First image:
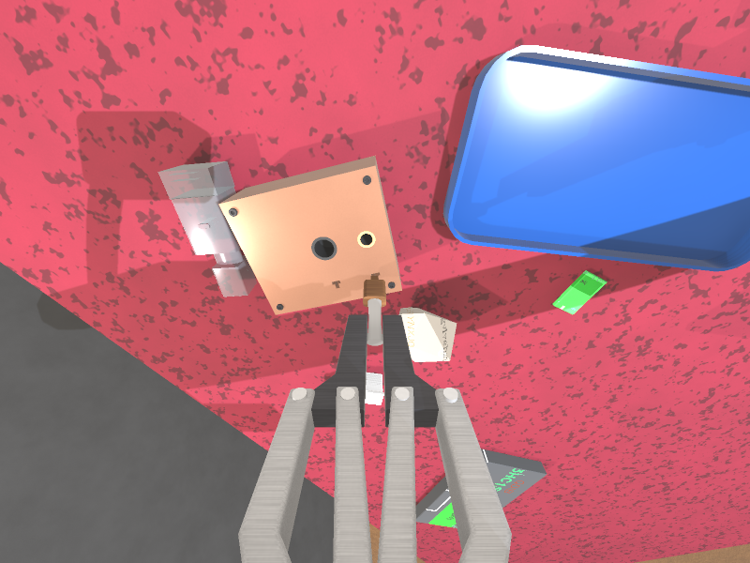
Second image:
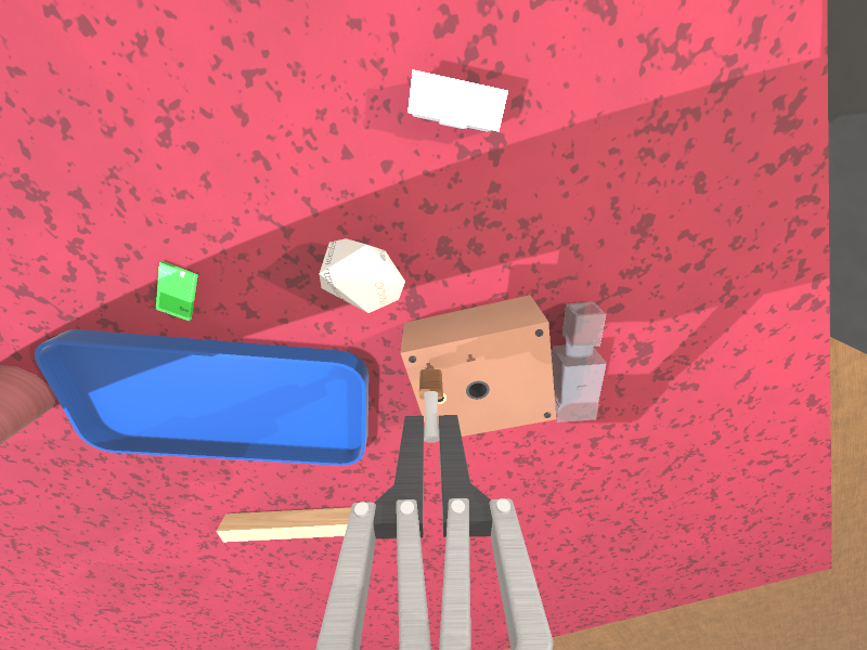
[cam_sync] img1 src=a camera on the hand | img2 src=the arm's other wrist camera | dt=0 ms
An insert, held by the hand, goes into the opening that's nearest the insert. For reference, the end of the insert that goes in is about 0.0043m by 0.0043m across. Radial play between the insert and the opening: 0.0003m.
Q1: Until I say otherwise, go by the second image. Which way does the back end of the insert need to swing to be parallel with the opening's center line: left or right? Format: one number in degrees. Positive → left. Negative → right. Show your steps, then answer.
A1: Tip at (430, 367)
50 mm back along its center line: (431, 435)
If it were straight, that would be at (431, 436)
The difference has a component of 0.4 px left
At about 2.31 px/mm, that's 0.4 / 2.31 = 0.2 mm
Its back end leans asin(0.2 / 50) = 0° that way
Final answer: 0
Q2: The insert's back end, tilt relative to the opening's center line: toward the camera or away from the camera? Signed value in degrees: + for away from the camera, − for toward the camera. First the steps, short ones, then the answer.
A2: If it were straight, the insert would be seen about 36° from end-on
It's seen about 35° from end-on
Its back end leans 36 - 35 = 1° toward the camera, so its tip points away from the camera
Final answer: -1
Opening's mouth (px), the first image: (376, 276)
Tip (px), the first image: (374, 279)
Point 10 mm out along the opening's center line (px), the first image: (376, 285)
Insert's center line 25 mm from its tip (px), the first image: (374, 304)
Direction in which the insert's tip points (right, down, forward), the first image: [-0.01, -0.53, 0.85]
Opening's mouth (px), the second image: (428, 366)
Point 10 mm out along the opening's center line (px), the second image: (429, 377)
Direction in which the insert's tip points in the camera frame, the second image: [-0.01, -0.47, 0.88]
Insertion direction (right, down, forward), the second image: [-0.02, -0.48, 0.88]
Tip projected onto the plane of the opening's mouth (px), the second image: (430, 366)
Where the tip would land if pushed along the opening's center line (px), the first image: (374, 277)
